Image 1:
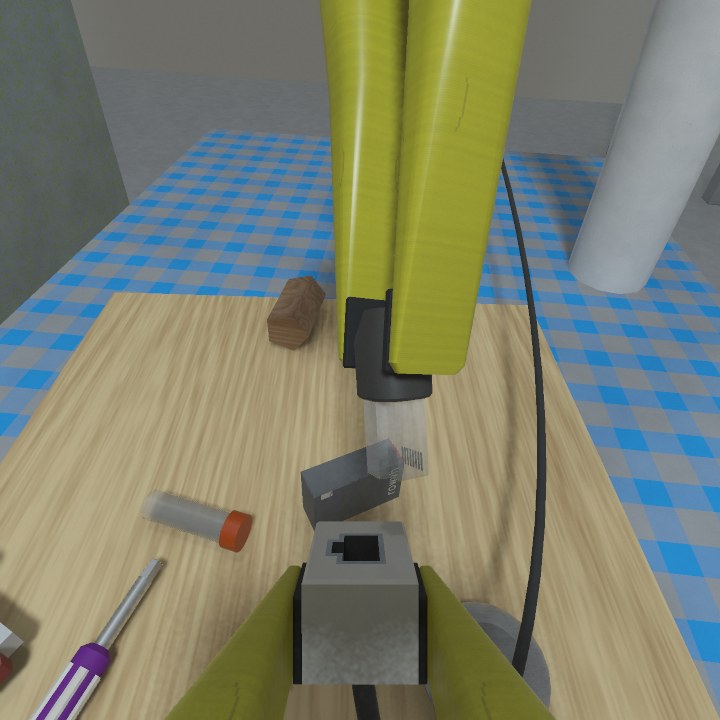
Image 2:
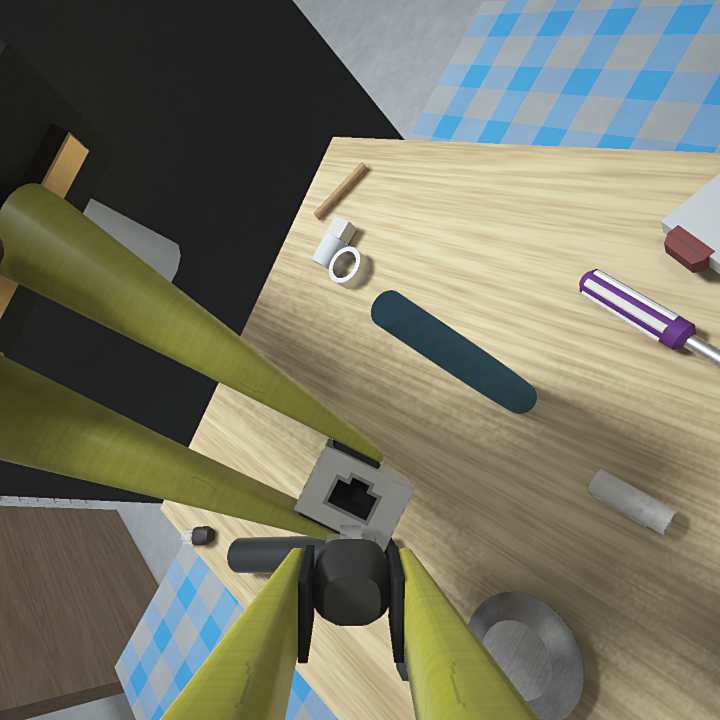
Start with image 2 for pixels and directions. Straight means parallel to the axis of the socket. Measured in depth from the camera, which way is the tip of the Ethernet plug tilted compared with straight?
Away from the camera
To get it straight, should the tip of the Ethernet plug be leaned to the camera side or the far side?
Lean it 4° to the camera side.
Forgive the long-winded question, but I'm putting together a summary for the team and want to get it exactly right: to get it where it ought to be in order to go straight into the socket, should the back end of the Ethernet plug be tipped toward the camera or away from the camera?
Away
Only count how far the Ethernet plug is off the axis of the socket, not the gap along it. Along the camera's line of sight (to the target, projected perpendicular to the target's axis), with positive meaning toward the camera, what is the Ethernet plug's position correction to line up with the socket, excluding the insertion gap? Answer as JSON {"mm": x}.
{"mm": 8.0}
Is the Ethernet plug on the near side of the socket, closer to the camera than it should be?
No
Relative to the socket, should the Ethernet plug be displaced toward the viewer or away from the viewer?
Toward the viewer
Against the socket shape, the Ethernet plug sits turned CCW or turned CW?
CCW
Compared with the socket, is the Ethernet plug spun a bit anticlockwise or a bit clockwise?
anticlockwise
